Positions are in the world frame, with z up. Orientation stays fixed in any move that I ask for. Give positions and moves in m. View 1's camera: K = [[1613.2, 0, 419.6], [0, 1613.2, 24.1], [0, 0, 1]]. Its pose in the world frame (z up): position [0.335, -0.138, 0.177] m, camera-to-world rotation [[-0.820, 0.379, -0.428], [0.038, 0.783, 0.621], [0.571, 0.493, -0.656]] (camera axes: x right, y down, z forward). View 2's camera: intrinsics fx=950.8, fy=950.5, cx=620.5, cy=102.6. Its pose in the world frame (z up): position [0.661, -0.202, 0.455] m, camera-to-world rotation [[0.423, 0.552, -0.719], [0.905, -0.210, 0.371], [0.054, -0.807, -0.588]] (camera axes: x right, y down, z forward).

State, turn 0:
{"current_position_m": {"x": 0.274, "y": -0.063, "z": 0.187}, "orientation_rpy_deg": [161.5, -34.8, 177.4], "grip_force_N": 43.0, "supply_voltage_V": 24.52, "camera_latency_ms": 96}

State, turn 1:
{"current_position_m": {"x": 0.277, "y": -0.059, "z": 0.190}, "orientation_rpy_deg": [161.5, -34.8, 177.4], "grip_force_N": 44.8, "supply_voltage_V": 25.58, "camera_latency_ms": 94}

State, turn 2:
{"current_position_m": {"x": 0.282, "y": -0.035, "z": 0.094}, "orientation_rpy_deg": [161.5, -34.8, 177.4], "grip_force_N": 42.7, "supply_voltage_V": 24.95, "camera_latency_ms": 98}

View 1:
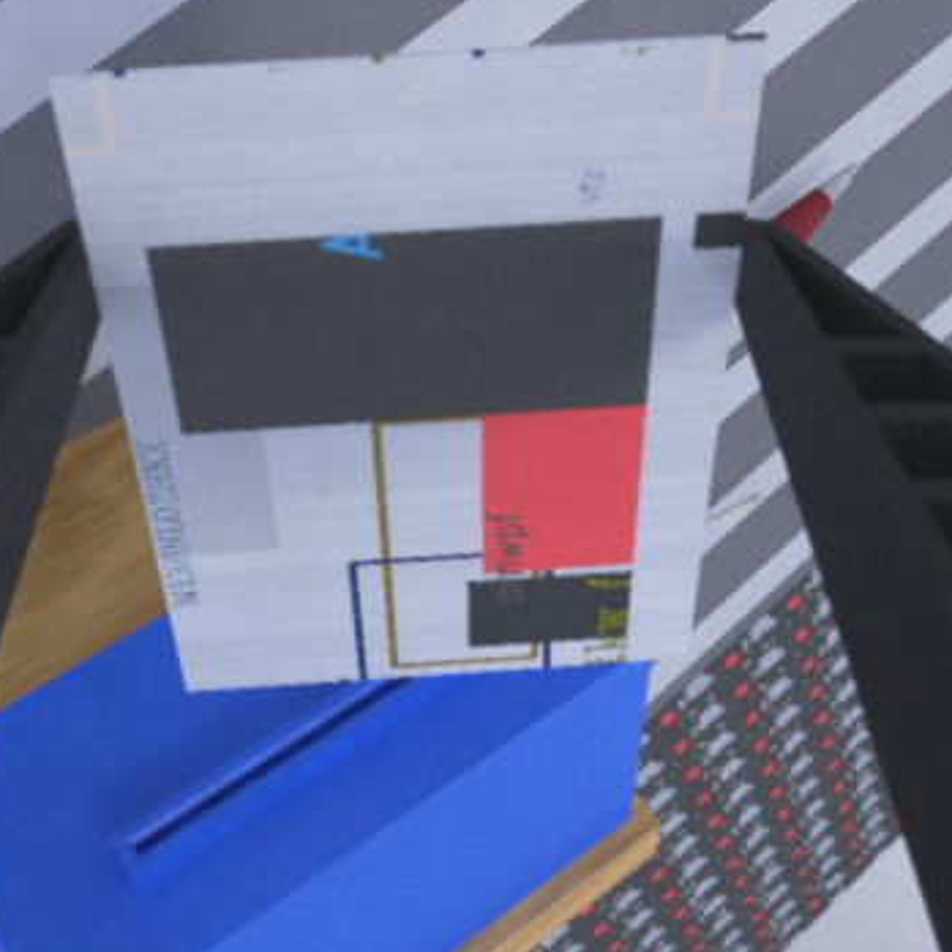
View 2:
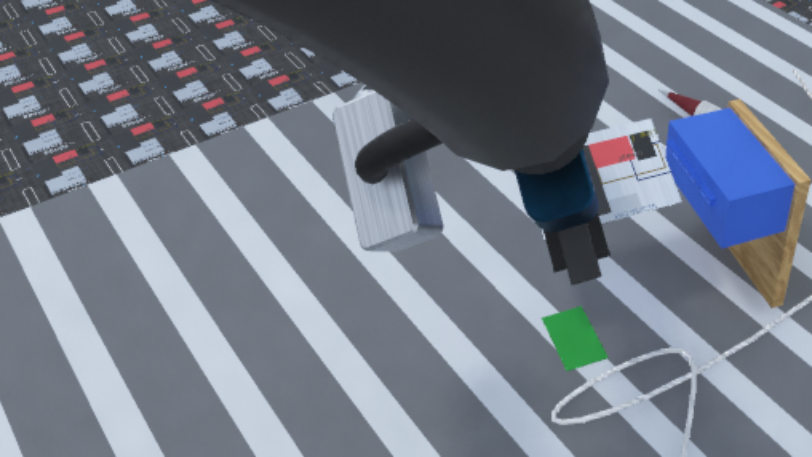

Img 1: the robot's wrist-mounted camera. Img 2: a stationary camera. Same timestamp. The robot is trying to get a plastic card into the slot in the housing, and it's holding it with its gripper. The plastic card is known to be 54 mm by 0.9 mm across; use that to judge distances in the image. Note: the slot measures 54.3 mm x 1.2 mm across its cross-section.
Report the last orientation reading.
[161.5, -34.8, 177.4]

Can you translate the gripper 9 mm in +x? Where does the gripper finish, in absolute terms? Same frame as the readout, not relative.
{"x": 0.291, "y": -0.035, "z": 0.094}

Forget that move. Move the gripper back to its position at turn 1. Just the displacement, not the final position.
{"x": -0.005, "y": -0.024, "z": 0.096}
